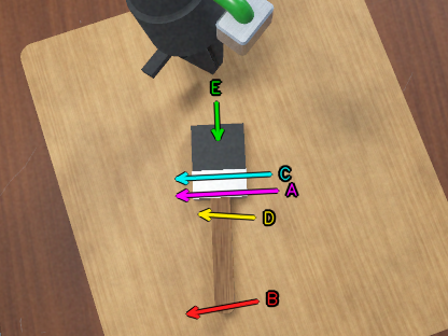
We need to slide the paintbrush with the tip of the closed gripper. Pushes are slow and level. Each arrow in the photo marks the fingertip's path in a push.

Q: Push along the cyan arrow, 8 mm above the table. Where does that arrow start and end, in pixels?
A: From [270, 174] to [177, 178]

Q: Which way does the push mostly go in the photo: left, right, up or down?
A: left

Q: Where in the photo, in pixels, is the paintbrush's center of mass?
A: [220, 196]

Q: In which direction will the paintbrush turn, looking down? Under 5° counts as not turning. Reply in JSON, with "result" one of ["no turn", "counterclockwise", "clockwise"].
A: {"result": "counterclockwise"}
